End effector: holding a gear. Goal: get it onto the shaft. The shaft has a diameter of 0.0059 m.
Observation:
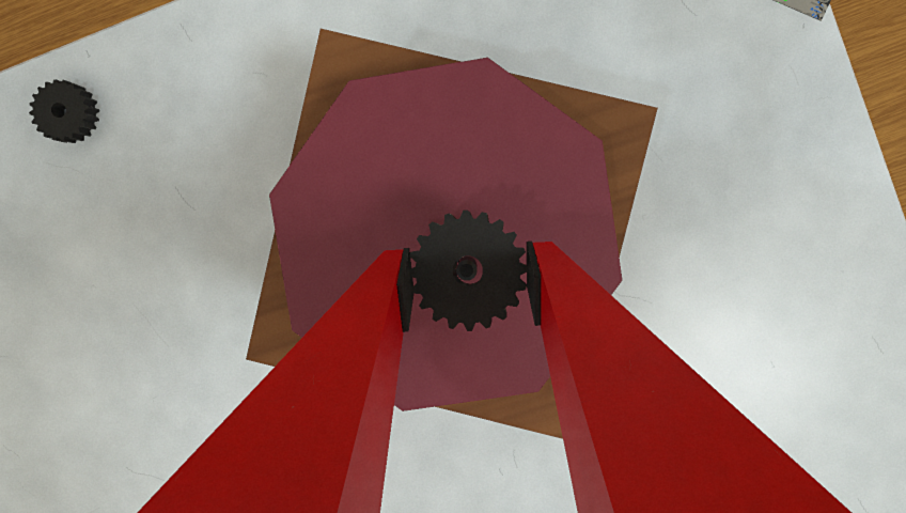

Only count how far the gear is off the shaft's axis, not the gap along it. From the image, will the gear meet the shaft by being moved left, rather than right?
Yes
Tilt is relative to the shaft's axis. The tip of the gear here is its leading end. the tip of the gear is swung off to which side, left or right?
right
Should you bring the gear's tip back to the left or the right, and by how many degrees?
The left, 4°
